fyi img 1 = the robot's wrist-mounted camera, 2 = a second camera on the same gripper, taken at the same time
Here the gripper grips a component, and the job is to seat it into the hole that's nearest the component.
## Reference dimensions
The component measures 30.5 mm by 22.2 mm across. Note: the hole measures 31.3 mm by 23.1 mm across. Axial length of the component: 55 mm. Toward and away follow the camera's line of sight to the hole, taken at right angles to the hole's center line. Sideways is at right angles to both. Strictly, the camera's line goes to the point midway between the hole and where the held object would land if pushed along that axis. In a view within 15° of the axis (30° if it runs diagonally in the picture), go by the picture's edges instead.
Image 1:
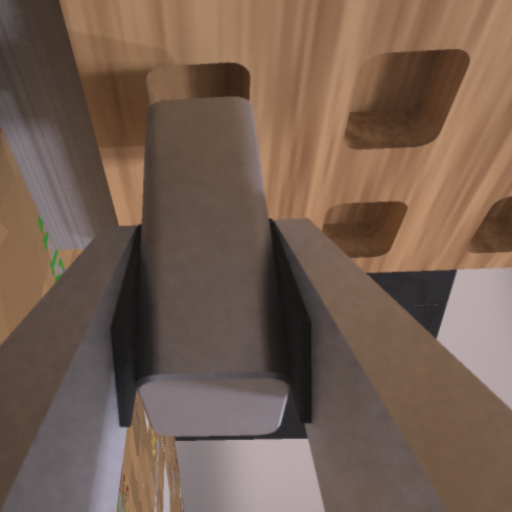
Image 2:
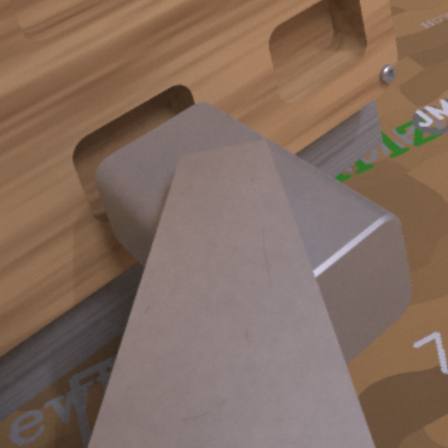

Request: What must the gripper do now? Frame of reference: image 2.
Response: It's lined up and straight, so guide it straight in.
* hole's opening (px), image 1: x=199, y=115
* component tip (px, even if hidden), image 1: x=201, y=145
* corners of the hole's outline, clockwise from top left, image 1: x=142, y=67, x=251, y=60, x=247, y=155, x=156, y=159
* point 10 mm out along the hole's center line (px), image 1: x=201, y=147
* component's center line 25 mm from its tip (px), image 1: x=205, y=243
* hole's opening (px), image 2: x=143, y=152
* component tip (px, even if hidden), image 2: x=164, y=170
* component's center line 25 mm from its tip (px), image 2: x=232, y=224
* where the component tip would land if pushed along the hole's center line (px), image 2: x=142, y=153
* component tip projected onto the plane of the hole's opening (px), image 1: x=199, y=114
